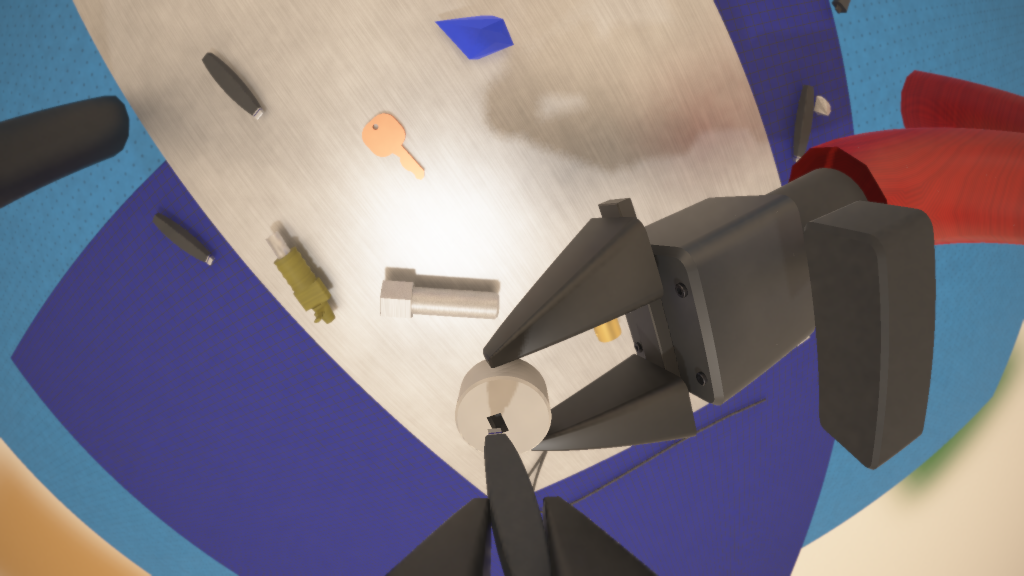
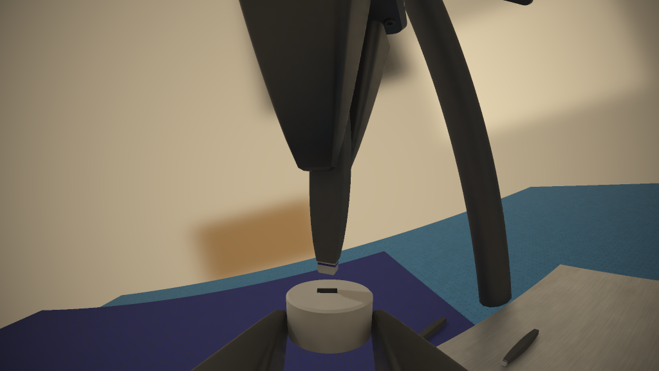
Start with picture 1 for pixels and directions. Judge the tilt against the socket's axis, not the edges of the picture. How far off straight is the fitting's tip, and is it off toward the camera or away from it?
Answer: 5°, away from the camera
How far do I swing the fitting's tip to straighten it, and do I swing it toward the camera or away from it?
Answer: 5°, toward the camera
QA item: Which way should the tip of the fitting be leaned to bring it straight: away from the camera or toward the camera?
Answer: The tip should be leaned 5° toward the camera.
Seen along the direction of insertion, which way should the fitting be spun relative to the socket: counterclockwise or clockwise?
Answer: It should be spun counterclockwise.
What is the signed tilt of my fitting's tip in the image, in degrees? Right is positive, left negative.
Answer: -8°
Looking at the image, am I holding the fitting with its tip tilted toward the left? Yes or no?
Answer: Yes
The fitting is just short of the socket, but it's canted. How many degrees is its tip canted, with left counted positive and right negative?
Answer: +8°
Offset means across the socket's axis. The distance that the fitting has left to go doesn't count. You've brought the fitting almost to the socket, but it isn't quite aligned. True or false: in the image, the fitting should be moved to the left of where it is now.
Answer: False
